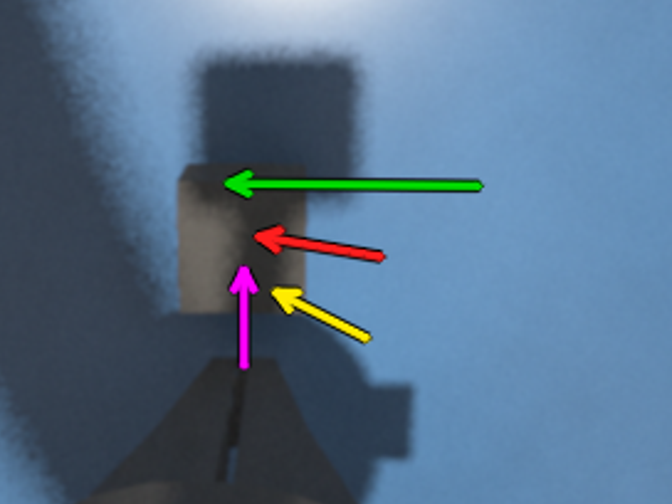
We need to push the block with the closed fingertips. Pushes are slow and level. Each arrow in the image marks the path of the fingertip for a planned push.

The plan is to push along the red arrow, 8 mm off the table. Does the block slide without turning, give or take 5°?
Yes.
